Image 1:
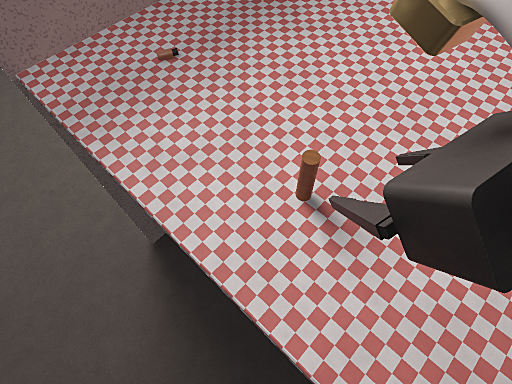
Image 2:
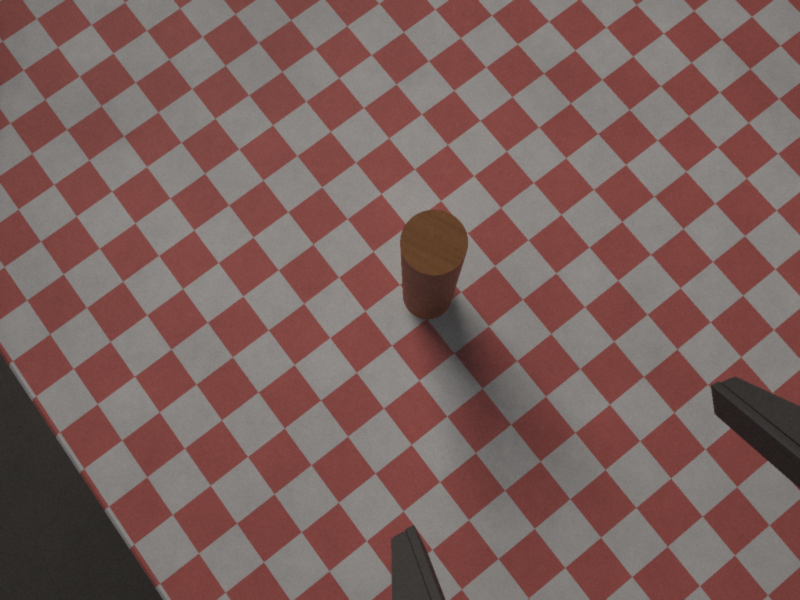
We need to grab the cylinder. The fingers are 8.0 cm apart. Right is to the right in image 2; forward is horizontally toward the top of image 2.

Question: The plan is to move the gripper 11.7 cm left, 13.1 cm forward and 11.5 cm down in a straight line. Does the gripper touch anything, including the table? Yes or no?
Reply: Yes
